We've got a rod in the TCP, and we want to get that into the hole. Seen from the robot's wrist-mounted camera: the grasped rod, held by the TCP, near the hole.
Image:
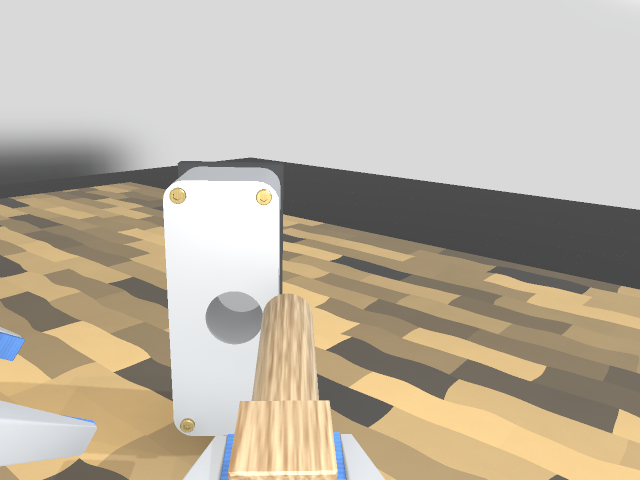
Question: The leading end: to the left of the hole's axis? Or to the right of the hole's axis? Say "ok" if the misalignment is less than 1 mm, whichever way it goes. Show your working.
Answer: Leading end at [287, 315], hole at [234, 318]
Gap along the axis ≈ 8.6 mm
Pushed straight in, it lands at [287, 306]
Its miss has a component of 51.3 px to the right
Scale that way ≈ 2.62 px/mm
Offset = 51.3 / 2.62 = 19.6 mm
Final answer: Right

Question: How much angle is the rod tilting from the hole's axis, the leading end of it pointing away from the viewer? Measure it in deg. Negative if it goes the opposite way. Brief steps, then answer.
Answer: If it were straight, the rod would be seen about 24° from end-on
It's seen about 25° from end-on
Its back end leans 25 - 24 = 1° away from the viewer, so its leading end points toward the viewer
Final answer: -1

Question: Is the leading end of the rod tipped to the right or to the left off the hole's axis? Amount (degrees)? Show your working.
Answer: Leading end at [287, 315]
50 mm back along its center line: [285, 390]
If it were straight, that would be at [287, 387]
The difference has a component of 1.5 px to the left
At about 3.58 px/mm, that's 1.5 / 3.58 = 0.4 mm
Its back end leans asin(0.4 / 50) = 0° that way
Final answer: 0°

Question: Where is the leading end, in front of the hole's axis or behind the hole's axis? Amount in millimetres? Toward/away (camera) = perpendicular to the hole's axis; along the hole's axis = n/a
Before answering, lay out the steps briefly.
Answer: Leading end at [287, 315], hole at [234, 318]
Gap along the axis ≈ 8.6 mm
Pushed straight in, it lands at [287, 306]
Its miss has a component of 17.2 px toward the viewer
Scale that way ≈ 2.42 px/mm
Offset = 17.2 / 2.42 = 7.1 mm
Final answer: In front, 7.1 mm
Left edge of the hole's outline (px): [205, 315]
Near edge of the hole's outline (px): [237, 291]
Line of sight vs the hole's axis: 24°
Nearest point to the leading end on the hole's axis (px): [232, 327]
